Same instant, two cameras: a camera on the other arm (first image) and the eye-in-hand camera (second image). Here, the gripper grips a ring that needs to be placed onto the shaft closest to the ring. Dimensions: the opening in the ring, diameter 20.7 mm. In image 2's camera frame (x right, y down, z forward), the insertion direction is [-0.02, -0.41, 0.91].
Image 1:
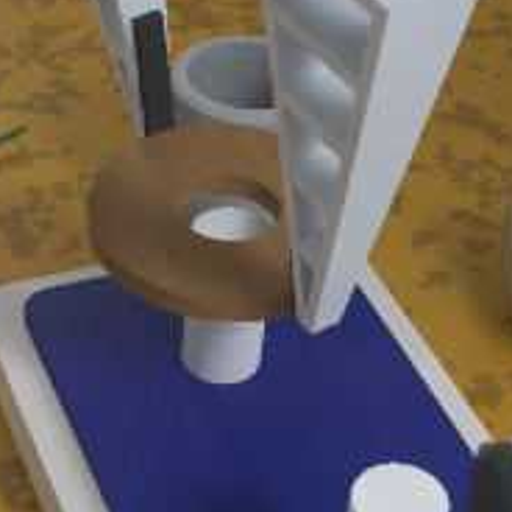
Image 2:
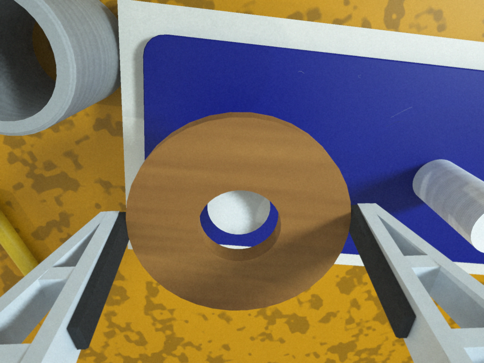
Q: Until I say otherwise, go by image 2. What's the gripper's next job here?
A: Move the ring 1.6 mm towards the camera. Then slide it straight on.
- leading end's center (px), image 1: [226, 227]
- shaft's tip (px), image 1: [232, 233]
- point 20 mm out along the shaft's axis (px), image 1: [240, 151]
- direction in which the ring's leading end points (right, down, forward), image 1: [0.03, 0.72, 0.69]
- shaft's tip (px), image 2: [238, 207]
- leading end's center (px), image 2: [239, 216]
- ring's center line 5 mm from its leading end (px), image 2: [239, 227]
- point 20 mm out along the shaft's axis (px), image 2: [240, 253]
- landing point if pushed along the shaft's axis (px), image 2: [239, 212]
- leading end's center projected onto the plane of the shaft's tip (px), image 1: [226, 235]
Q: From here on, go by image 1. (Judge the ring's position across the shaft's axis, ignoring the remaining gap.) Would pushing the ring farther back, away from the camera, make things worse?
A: No
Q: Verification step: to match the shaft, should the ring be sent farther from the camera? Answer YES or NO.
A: YES
